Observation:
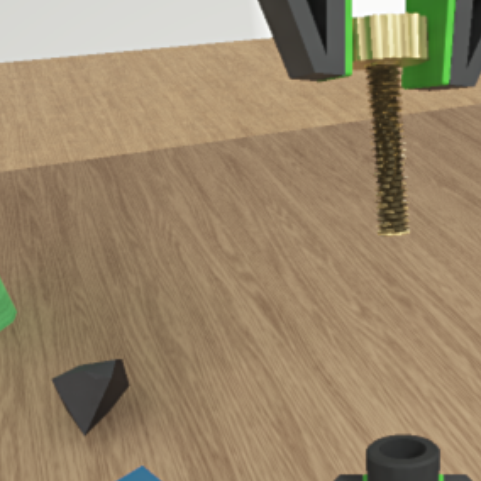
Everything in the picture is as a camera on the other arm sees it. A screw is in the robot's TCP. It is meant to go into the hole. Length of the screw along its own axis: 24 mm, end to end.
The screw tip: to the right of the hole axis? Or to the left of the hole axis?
left
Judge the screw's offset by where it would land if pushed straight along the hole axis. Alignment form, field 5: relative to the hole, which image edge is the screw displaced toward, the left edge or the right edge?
Left edge
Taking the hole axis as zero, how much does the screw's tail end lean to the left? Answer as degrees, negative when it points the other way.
4
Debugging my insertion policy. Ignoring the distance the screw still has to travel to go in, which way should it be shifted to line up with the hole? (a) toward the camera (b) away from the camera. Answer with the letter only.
a
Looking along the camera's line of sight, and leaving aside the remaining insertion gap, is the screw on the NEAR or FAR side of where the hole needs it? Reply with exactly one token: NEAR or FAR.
FAR
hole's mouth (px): [403, 448]
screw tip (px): [393, 233]
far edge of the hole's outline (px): [402, 438]
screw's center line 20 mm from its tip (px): [382, 66]
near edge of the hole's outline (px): [403, 459]
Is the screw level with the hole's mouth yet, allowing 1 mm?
no
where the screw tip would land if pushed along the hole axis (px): [394, 392]
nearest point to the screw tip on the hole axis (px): [403, 258]
